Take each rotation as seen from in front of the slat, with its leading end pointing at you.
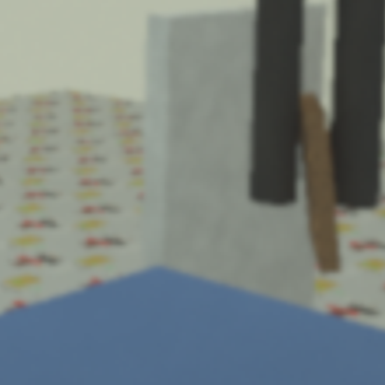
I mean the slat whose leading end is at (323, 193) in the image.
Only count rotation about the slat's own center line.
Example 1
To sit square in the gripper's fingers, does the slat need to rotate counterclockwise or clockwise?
Clockwise
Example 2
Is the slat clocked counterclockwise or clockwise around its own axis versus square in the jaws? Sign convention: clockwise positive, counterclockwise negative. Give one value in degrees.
-8
